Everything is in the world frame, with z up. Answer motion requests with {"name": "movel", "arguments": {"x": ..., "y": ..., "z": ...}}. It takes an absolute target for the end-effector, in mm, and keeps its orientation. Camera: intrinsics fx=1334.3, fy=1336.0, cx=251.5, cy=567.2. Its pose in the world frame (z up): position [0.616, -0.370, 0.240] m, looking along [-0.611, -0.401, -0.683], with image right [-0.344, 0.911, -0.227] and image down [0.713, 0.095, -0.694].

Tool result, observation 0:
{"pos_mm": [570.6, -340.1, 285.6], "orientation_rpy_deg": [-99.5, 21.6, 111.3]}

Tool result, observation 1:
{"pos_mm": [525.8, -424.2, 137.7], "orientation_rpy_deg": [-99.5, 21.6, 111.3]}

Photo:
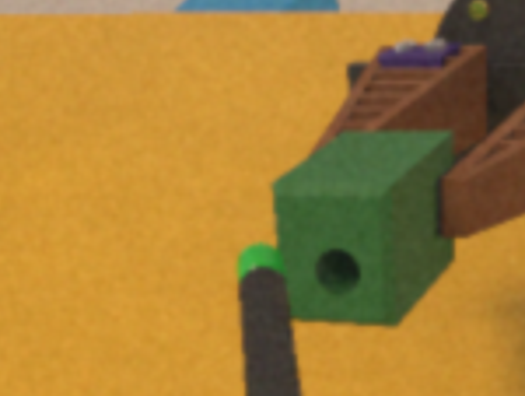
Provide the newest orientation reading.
[-99.5, 21.6, 111.3]
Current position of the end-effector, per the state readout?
[525.8, -424.2, 137.7]
